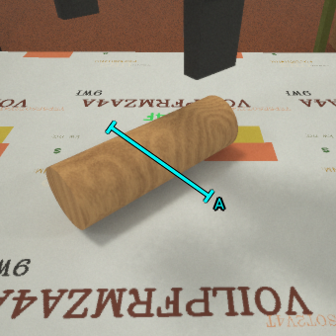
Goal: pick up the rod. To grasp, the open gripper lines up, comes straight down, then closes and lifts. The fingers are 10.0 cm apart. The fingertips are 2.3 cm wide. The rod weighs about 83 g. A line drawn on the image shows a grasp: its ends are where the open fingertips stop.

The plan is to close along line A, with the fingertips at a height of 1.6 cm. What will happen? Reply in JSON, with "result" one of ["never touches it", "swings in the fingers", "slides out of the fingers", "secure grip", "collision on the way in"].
{"result": "secure grip"}
